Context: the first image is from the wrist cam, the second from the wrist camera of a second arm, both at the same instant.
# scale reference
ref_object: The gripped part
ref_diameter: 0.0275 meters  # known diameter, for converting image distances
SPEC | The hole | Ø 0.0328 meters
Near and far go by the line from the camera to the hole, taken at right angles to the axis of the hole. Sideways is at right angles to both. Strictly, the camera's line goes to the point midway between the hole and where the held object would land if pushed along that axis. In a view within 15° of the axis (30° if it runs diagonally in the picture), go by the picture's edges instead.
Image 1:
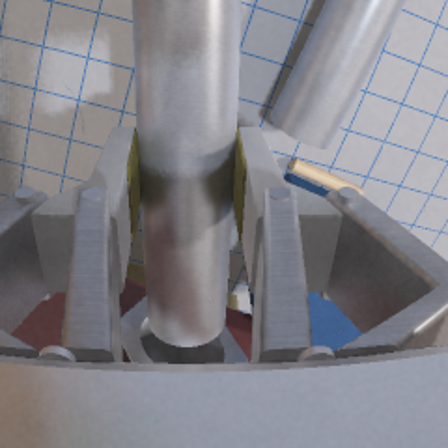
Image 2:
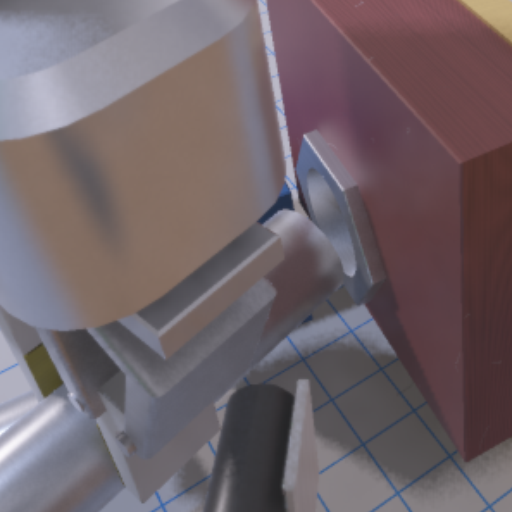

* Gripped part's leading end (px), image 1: (186,318)
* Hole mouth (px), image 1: (183,343)
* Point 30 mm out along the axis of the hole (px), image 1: (217,288)
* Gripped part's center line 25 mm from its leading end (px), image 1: (186,265)
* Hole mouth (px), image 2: (330,222)
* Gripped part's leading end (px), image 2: (308,249)
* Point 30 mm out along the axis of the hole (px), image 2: (229,264)
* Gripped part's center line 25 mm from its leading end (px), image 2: (241,307)
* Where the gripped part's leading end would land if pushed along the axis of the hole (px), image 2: (335,238)
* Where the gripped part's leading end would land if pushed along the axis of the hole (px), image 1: (178,332)
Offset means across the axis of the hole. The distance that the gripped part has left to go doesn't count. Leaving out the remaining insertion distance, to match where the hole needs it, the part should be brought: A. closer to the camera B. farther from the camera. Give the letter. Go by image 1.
A
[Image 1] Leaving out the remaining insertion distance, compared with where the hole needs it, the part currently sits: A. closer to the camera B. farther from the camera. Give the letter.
B
